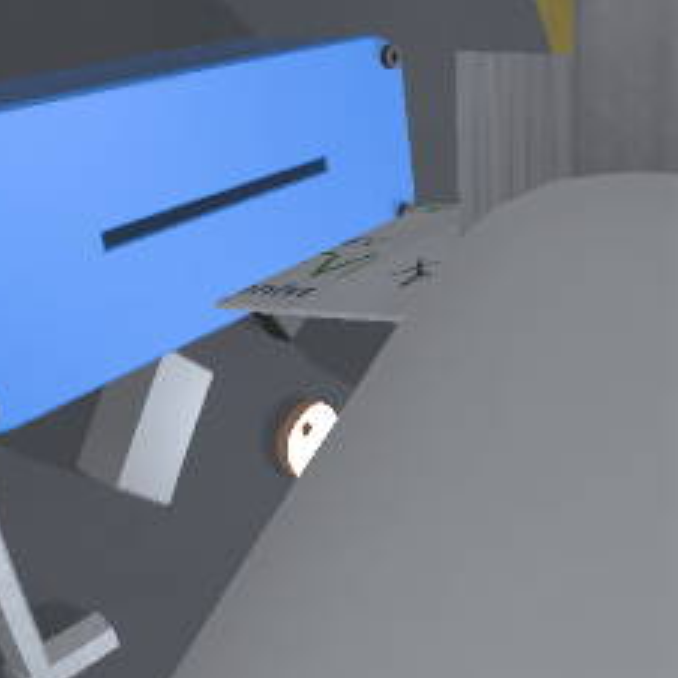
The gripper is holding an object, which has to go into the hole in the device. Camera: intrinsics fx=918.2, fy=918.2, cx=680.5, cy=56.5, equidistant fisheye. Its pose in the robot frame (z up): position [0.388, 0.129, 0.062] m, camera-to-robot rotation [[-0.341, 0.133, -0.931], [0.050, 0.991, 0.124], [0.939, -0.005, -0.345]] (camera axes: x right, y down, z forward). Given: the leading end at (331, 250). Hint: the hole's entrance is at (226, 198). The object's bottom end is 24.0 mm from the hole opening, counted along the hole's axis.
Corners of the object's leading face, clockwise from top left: (220, 299), (418, 207), (419, 211), (221, 305)
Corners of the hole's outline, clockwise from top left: (102, 233), (325, 157), (326, 170), (105, 249)
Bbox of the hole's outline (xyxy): [102, 157, 326, 249]
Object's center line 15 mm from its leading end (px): (400, 251)
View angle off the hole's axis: 42°
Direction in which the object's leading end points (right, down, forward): [-0.93, 0.11, 0.35]
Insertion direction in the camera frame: [-0.94, 0.00, 0.34]
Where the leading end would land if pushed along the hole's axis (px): (235, 235)
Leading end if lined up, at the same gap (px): (322, 211)

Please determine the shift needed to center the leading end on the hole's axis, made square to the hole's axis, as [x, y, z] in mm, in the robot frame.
[0.8, -7.1, 0.0]

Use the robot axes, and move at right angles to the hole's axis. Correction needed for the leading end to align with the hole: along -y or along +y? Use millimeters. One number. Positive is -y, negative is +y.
+7

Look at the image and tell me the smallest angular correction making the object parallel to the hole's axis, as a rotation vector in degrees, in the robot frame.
[-6, 0, 0]

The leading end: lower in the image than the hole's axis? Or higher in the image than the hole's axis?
Lower

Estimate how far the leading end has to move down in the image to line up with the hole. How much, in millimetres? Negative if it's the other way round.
-6

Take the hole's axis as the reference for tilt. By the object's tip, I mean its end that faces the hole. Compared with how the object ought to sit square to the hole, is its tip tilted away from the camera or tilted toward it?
Away from the camera

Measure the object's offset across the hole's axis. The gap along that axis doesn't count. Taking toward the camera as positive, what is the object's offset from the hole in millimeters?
-3 mm

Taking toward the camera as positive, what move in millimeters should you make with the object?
3 mm
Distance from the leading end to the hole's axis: 7 mm
